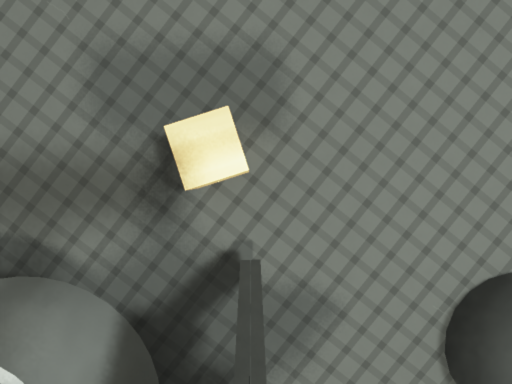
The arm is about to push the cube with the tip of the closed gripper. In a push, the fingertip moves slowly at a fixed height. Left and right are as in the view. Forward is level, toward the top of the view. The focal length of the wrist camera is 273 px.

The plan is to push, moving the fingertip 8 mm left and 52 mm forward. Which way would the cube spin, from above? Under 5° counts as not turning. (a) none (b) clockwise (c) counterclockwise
c

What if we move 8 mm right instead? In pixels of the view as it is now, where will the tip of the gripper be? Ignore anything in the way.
(269, 272)

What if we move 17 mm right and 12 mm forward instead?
(294, 242)

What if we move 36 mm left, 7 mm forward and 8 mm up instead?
(150, 263)

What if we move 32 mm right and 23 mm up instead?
(353, 296)

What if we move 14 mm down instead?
(250, 262)
